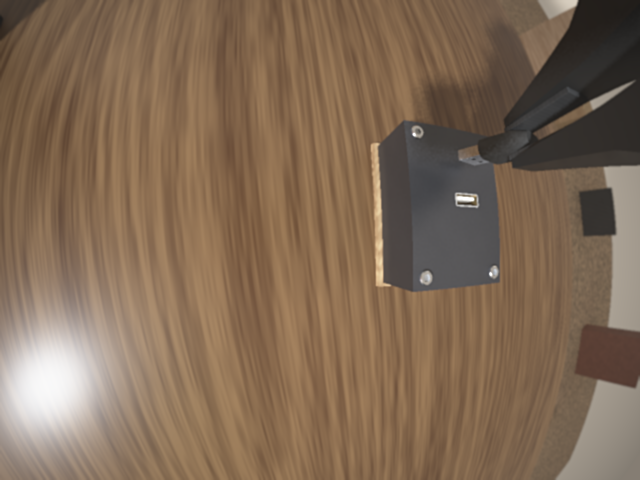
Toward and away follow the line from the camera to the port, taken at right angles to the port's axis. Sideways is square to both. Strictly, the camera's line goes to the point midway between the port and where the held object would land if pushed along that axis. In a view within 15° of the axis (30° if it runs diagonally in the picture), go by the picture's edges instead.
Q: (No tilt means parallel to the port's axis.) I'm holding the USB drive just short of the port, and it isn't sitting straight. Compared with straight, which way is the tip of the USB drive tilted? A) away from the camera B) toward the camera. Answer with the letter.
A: B
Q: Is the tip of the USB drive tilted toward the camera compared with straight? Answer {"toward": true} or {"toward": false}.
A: {"toward": true}
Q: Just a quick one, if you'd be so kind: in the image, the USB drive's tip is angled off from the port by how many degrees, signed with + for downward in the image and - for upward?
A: -7°
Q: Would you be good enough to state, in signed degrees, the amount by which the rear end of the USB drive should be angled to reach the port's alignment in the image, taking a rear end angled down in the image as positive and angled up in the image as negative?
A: -7°
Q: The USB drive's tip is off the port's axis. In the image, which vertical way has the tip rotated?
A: Up
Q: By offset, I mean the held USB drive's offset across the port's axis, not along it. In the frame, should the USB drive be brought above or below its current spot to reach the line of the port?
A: Below
